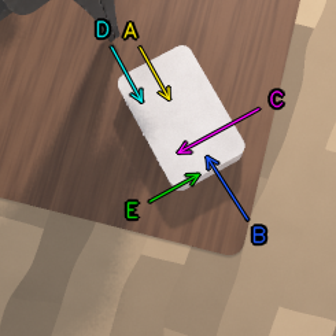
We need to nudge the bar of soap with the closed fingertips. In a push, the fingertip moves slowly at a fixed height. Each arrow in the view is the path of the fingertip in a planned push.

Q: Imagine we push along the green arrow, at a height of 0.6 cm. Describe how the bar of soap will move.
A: It slides, and turns counterclockwise by about 20° (seen from above).
